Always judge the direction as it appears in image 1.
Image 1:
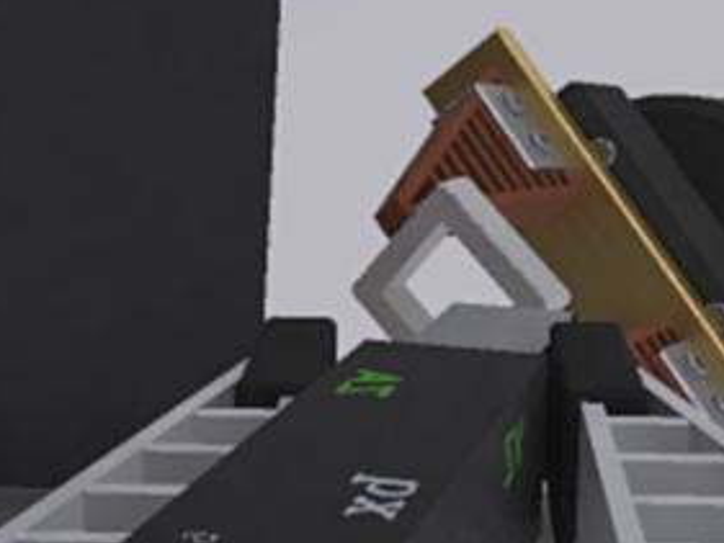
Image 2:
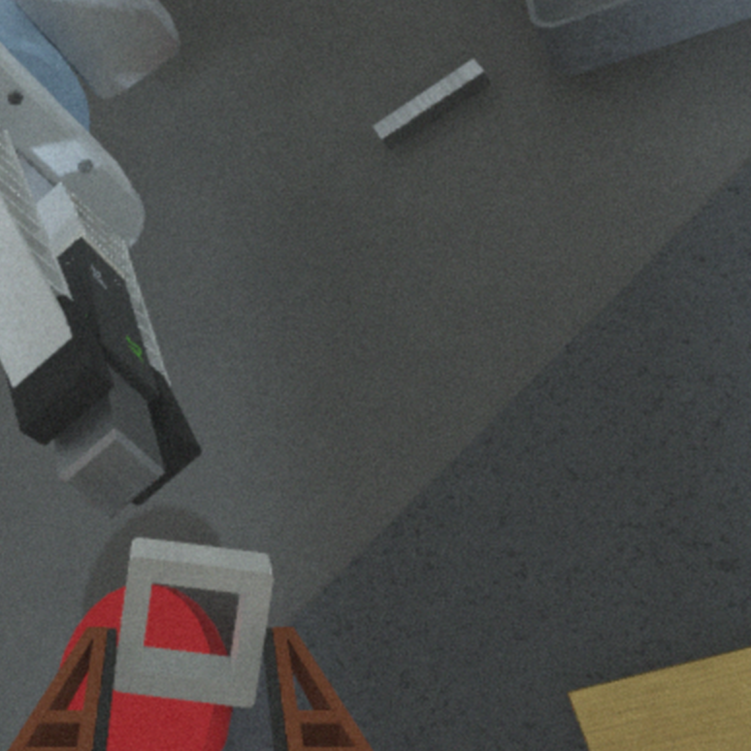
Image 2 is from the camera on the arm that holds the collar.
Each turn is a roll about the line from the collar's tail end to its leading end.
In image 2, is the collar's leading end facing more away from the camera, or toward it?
Away
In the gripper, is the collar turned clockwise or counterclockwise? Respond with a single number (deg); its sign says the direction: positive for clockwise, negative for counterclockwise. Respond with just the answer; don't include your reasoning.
-8
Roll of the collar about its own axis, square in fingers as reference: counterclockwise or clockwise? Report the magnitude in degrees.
Counterclockwise, 8 degrees
